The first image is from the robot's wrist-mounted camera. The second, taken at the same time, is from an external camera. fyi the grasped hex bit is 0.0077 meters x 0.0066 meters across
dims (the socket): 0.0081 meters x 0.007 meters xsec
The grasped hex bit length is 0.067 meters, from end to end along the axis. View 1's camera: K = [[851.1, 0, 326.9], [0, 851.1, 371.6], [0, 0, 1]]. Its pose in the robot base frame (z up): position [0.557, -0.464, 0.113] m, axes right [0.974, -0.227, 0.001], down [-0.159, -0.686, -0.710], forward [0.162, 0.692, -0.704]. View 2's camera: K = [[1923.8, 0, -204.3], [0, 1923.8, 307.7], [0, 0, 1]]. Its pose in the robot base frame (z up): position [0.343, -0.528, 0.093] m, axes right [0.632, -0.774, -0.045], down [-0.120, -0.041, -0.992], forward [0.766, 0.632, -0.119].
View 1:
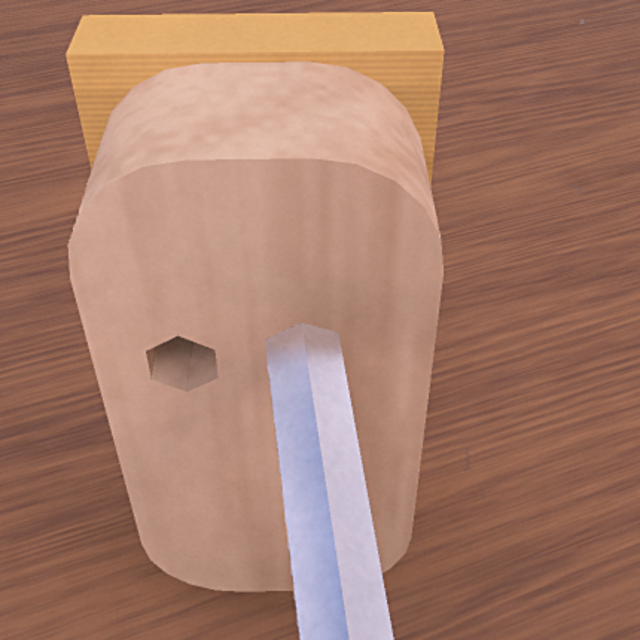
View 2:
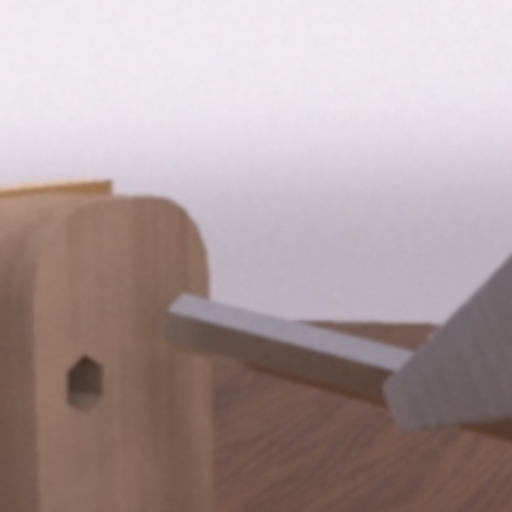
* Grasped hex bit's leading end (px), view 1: (301, 344)
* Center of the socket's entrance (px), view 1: (182, 364)
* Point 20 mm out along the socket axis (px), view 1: (160, 527)
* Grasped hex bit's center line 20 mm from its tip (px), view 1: (331, 544)
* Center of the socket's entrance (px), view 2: (85, 384)
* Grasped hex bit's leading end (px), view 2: (176, 320)
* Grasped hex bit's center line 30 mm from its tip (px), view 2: (385, 376)
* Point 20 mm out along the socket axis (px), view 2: (207, 400)
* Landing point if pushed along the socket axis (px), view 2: (146, 318)
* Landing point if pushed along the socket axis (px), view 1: (301, 308)
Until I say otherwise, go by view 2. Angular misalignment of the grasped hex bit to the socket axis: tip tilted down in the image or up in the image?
Up
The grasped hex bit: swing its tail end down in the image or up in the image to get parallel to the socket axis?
Up
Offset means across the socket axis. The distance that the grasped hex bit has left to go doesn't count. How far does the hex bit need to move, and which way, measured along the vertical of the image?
9.6 mm toward the bottom
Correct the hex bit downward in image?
Yes
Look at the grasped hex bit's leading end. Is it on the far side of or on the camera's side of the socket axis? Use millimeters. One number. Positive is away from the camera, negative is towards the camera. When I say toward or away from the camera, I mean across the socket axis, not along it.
10.6
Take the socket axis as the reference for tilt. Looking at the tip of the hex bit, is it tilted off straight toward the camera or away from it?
Toward
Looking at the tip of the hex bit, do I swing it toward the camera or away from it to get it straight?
Away
